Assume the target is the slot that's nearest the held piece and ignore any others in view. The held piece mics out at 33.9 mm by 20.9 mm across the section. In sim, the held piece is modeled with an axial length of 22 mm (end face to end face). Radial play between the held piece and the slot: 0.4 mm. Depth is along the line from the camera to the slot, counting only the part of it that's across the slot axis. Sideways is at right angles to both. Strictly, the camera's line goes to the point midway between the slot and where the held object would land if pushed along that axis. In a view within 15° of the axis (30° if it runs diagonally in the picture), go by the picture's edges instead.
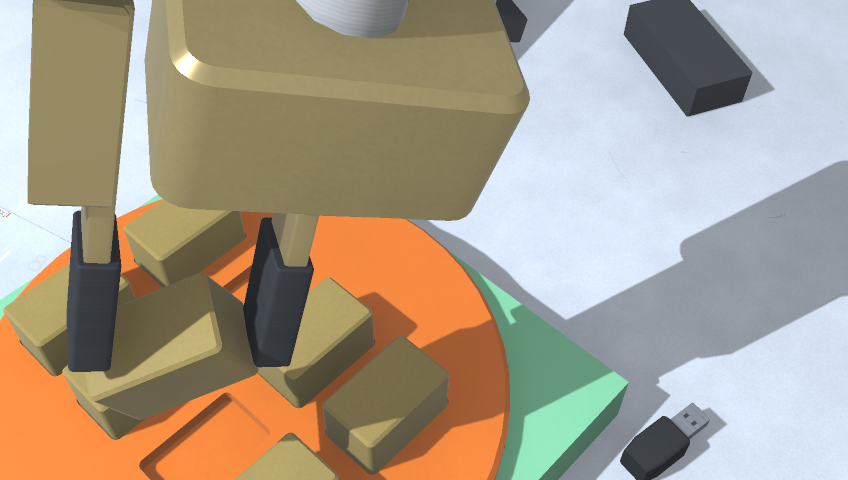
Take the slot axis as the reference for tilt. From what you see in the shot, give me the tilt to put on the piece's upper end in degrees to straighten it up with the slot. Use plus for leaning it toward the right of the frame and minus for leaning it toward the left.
20°
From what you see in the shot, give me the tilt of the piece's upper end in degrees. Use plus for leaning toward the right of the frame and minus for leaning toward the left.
-20°
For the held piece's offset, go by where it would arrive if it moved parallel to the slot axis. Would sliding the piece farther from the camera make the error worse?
No
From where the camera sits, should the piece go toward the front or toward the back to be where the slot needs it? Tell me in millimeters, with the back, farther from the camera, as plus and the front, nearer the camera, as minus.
+6.3 mm
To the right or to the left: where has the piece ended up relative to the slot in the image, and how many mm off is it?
To the right, 4.4 mm
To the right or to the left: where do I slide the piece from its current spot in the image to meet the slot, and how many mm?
To the left, 4.4 mm
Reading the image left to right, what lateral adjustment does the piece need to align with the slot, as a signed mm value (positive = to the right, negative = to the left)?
-4.4 mm
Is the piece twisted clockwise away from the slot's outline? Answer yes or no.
Yes
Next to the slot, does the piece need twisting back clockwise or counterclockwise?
counterclockwise
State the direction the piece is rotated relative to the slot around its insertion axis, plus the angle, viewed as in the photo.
clockwise, 31°
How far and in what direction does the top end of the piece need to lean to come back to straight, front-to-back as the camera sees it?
8° away from the camera
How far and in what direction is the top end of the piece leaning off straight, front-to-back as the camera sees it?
8° toward the camera
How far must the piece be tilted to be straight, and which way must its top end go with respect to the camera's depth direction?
8 degrees, top end away from the camera
